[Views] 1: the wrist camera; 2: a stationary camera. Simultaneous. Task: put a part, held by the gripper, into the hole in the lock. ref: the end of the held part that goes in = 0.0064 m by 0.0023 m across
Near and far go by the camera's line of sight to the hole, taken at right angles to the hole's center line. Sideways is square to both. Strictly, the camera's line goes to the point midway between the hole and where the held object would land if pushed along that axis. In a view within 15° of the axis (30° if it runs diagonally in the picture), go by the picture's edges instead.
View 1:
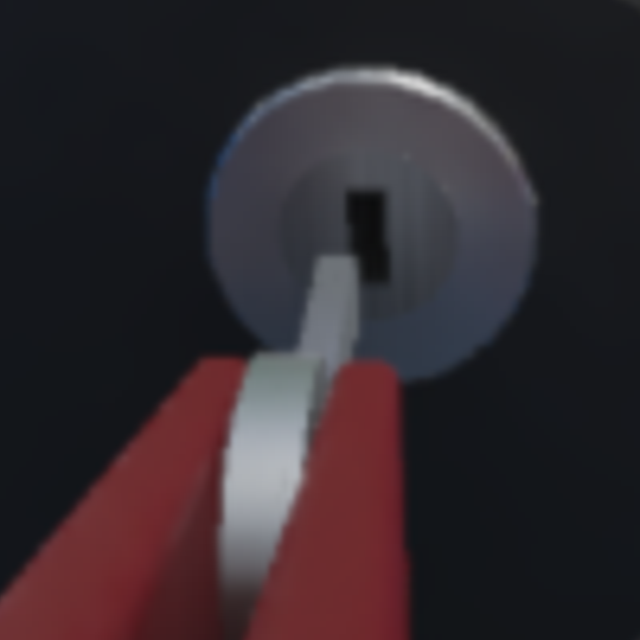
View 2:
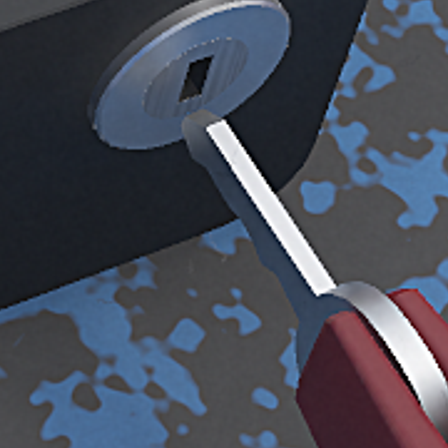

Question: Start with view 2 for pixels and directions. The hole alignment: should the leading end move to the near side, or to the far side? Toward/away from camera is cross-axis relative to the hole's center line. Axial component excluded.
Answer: Near side
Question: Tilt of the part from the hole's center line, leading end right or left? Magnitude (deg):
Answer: 0°
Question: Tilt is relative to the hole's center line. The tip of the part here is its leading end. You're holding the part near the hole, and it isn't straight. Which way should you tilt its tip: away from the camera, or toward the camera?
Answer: away
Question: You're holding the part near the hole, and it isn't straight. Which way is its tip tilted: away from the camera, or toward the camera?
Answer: toward
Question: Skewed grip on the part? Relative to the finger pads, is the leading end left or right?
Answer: Left
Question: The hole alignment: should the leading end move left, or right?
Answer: Right
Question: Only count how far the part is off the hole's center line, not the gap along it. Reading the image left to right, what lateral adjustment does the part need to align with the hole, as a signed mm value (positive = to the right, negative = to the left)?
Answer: +2 mm
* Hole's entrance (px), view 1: (368, 236)
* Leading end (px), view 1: (341, 282)
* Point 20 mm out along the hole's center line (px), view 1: (330, 350)
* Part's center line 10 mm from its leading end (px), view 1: (329, 350)
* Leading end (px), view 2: (192, 117)
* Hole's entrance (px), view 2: (195, 78)
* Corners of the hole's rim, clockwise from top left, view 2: (189, 62), (213, 54), (200, 94), (177, 102)
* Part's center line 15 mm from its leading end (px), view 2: (270, 235)
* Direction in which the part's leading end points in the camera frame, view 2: [-0.47, -0.75, 0.47]
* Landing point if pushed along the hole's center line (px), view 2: (178, 96)
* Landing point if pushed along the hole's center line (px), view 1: (346, 267)
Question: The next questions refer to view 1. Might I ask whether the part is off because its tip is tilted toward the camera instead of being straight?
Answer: Yes
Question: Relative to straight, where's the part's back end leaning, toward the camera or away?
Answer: It's leaning away from the camera.
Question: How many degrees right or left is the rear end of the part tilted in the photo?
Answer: 4° right.
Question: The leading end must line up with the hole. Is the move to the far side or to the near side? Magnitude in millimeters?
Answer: Near side, 3 mm
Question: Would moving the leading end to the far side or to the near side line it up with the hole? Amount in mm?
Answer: Near side, 3 mm
